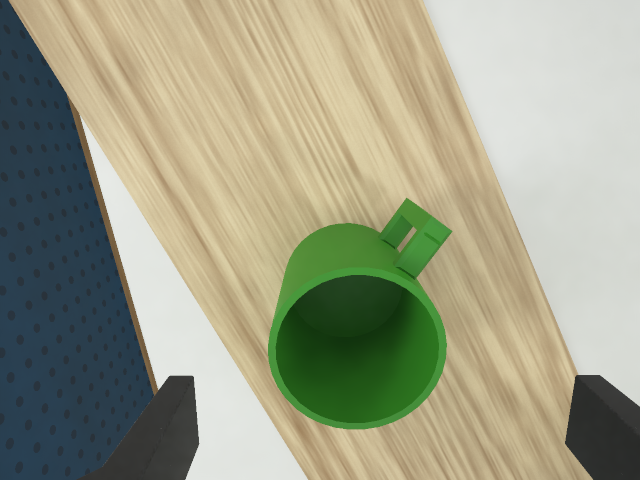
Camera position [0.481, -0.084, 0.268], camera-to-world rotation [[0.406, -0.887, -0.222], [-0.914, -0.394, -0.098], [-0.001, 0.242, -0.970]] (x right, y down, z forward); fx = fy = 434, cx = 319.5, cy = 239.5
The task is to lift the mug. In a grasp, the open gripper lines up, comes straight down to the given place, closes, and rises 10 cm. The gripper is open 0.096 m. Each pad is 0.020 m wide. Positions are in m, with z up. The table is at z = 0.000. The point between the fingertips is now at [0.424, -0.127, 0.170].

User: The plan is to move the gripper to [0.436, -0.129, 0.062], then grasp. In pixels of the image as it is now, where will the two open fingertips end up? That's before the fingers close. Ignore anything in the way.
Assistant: [270, 256] and [464, 255]

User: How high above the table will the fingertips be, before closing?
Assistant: 0.062 m

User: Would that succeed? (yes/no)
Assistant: yes
